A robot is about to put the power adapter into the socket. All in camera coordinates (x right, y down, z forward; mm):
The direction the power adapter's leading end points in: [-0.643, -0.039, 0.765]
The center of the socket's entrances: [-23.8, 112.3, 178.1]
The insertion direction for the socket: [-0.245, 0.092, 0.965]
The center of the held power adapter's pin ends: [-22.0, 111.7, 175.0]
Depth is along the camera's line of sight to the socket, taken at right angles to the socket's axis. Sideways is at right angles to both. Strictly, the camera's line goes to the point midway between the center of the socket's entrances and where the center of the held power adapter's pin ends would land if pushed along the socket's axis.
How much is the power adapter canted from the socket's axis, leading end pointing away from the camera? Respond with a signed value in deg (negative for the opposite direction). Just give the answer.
-13
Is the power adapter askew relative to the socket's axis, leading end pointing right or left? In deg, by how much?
23° left
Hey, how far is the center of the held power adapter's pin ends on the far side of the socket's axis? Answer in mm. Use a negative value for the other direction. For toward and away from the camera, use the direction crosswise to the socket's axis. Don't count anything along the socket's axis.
0
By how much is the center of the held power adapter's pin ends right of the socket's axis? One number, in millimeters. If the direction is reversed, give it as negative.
1
